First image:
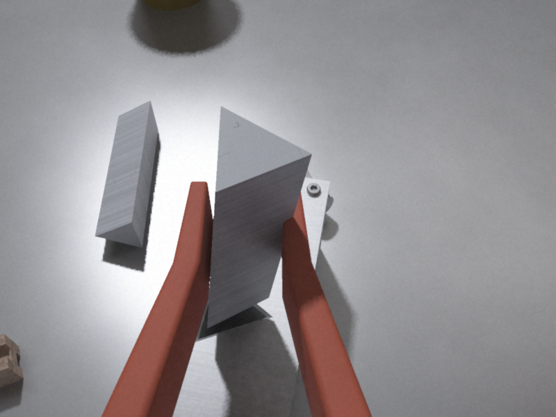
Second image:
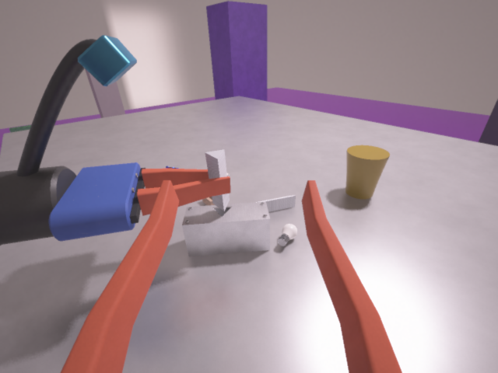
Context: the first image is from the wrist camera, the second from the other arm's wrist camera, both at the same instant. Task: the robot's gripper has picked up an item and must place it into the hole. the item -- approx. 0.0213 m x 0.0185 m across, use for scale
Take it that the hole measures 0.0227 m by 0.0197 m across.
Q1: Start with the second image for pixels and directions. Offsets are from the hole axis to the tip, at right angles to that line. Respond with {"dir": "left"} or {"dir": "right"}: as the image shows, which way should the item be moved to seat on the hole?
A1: {"dir": "left"}
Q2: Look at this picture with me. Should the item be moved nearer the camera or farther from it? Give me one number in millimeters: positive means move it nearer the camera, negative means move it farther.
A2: -1 mm
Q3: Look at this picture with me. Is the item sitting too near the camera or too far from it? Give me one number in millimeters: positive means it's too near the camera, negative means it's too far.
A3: +1 mm
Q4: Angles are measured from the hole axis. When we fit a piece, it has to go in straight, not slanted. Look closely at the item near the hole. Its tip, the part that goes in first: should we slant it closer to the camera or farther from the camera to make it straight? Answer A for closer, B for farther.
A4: A
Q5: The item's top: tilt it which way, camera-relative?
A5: Away from the camera.
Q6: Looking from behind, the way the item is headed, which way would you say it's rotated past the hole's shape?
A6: Counterclockwise.
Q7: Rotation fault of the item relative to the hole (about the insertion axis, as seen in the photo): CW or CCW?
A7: CCW
